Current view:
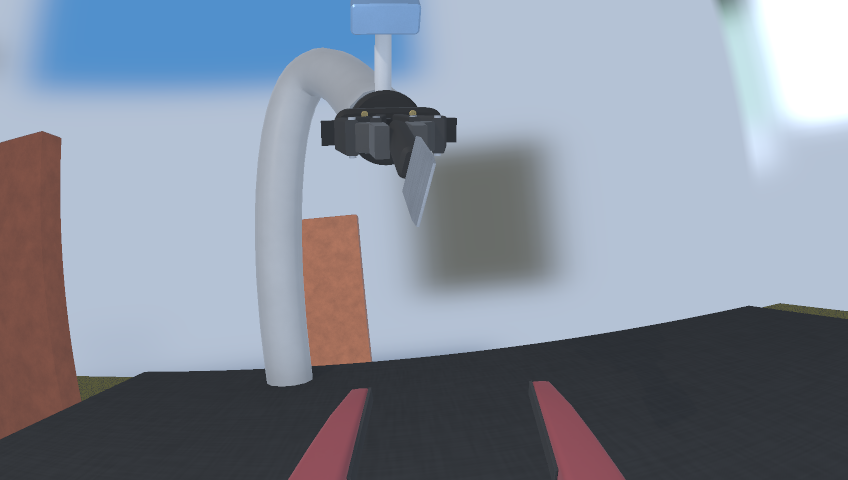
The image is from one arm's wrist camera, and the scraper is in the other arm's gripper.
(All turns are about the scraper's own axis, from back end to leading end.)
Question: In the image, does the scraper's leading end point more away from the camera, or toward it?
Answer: toward
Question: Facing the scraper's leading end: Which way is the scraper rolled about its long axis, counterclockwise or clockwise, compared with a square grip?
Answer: clockwise
